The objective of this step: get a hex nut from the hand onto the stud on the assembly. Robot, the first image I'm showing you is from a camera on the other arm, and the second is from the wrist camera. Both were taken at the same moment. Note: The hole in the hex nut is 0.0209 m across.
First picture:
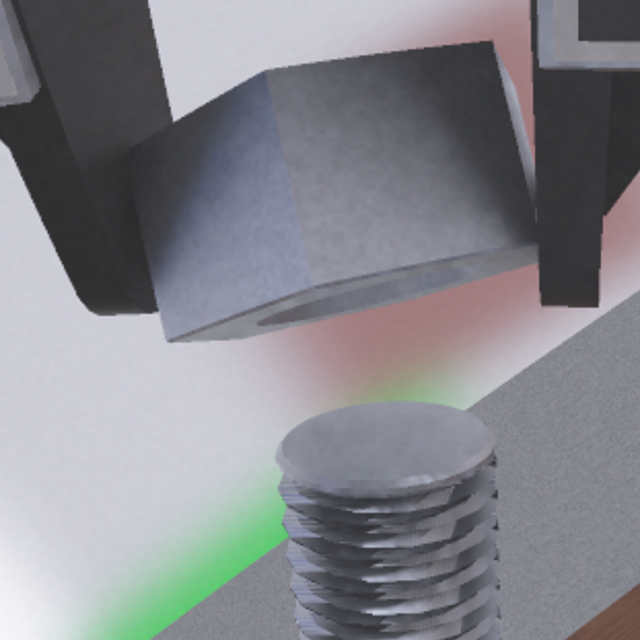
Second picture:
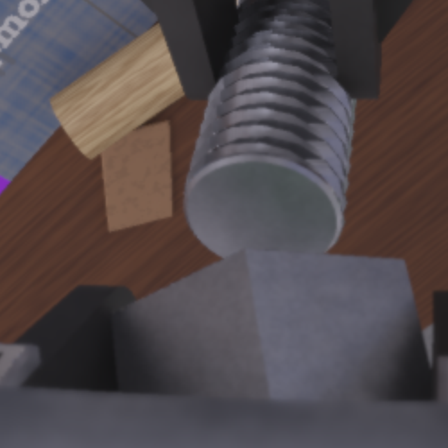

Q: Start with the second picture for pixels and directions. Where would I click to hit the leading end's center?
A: (266, 319)

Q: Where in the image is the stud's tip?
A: (261, 218)

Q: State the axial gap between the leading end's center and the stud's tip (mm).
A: 11.4

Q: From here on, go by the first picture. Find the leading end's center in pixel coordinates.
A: (371, 295)

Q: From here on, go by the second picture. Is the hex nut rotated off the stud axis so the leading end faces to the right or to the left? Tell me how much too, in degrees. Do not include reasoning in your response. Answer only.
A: 17° left

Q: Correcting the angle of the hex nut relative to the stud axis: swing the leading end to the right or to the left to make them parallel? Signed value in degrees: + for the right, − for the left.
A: 17

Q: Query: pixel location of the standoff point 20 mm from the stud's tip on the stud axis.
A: (237, 351)

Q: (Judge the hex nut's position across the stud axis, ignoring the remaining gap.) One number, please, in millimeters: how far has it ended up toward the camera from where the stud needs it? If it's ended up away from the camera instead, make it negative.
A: -4.5 mm

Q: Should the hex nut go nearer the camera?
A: Yes

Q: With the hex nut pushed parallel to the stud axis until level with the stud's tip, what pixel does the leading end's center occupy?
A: (277, 247)

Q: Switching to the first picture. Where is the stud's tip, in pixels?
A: (385, 437)

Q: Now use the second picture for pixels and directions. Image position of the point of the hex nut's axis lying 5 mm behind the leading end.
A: (273, 359)

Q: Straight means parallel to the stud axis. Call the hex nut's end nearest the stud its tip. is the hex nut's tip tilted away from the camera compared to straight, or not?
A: no

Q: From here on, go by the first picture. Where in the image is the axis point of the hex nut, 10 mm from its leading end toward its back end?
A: (346, 187)

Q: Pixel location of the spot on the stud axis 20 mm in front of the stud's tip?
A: (372, 211)

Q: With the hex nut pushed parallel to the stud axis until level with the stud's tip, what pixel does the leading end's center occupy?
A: (378, 416)

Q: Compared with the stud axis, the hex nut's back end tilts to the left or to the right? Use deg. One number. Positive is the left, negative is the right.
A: 10

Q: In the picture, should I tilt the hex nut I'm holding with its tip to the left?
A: Yes

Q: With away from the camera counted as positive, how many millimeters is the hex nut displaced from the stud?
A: 5.2 mm

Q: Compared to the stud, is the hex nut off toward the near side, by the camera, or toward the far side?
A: Toward the far side, 5.2 mm.
